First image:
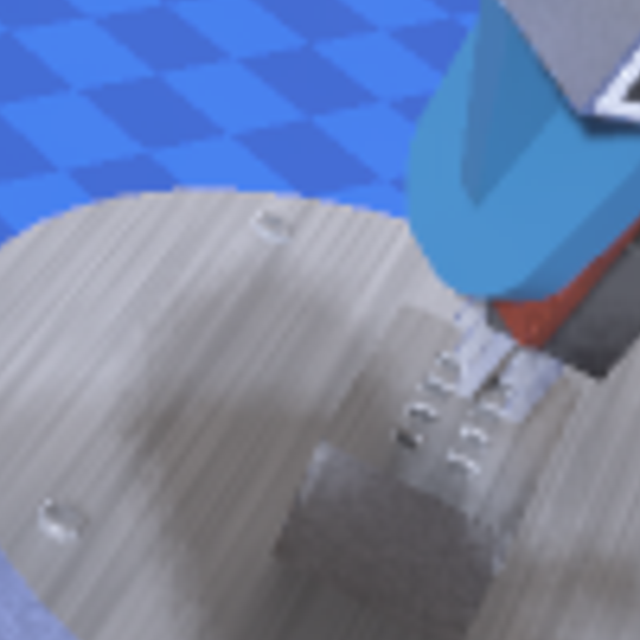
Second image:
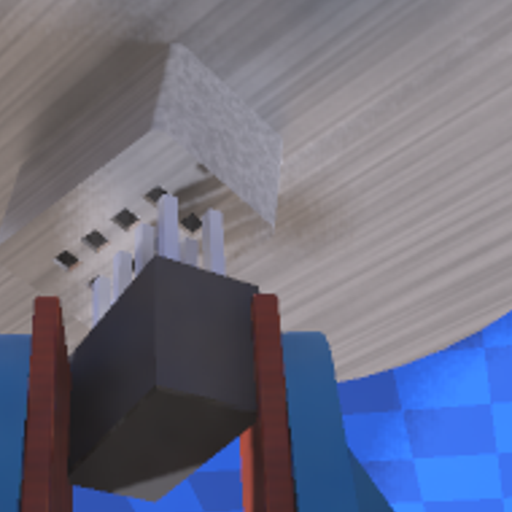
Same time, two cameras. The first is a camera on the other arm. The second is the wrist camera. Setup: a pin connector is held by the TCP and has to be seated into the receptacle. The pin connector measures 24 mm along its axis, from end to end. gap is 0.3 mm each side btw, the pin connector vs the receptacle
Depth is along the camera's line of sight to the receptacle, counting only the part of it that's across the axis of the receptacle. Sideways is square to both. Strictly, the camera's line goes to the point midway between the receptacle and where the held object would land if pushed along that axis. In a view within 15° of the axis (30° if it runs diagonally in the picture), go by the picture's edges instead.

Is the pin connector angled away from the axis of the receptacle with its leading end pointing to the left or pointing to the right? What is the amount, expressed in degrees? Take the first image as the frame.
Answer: left, 11 deg
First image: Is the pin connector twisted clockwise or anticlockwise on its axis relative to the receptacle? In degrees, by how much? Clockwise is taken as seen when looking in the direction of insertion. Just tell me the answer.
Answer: anticlockwise, 16 deg
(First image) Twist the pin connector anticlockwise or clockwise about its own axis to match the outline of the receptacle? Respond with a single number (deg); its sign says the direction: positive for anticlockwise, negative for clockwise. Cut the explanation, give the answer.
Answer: -16
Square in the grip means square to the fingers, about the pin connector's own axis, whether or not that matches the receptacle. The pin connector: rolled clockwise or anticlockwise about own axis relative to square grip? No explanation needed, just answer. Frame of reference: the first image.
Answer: clockwise
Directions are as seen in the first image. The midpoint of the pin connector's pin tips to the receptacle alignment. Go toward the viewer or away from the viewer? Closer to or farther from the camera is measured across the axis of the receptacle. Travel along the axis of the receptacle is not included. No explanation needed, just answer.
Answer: toward
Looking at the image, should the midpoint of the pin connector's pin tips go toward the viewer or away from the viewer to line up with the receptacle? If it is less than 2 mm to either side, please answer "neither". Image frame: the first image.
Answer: toward
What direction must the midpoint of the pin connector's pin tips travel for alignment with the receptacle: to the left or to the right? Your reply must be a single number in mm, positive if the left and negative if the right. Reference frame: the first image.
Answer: 0.1
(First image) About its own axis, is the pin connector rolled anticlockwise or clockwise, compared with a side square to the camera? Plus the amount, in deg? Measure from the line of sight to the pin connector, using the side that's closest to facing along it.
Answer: anticlockwise, 22 deg
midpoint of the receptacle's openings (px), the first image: (455, 412)
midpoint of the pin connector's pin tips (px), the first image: (484, 352)
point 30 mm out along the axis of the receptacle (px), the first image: (572, 161)
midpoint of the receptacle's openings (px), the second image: (127, 243)
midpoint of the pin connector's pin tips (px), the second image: (154, 249)
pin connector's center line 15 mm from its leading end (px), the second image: (155, 370)
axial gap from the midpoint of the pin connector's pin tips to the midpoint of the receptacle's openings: 4.2 mm
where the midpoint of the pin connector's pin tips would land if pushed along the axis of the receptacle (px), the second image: (160, 221)
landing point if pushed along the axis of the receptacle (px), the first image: (469, 385)
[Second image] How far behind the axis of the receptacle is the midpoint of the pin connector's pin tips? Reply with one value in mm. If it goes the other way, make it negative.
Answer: -4.3
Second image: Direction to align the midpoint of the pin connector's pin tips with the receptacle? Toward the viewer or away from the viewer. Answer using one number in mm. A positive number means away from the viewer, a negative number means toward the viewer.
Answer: 4.3
